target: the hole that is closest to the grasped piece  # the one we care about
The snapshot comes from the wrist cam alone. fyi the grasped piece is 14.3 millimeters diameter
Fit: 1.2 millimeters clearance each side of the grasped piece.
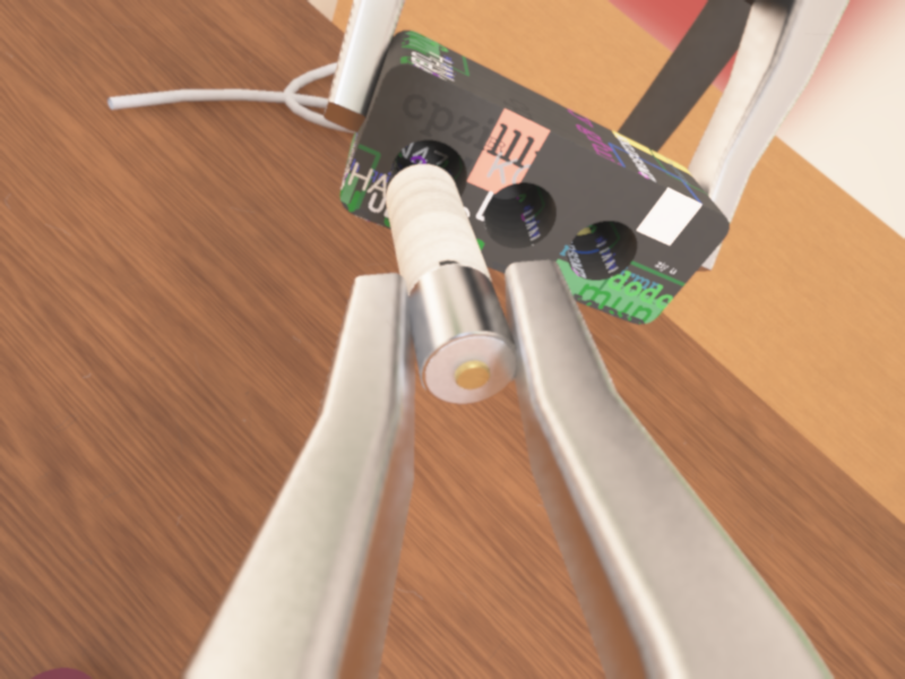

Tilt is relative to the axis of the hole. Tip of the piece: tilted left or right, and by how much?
Left by 7.8°
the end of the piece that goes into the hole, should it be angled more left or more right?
right
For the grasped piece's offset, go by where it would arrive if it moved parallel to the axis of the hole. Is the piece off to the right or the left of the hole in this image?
The left
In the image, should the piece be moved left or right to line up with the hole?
Right
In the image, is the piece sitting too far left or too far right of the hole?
Left
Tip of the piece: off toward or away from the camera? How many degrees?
Toward, 2.5°
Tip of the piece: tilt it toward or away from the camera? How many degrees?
Away, 2.5°
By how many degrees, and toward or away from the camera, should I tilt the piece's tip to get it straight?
2.5 degrees, away from the camera.
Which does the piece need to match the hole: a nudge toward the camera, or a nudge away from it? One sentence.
It needs a nudge away from the camera.
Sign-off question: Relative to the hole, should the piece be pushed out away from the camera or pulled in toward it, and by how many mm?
Out away from the camera, 1 mm
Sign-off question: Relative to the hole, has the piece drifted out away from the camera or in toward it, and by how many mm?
In toward the camera, 1 mm
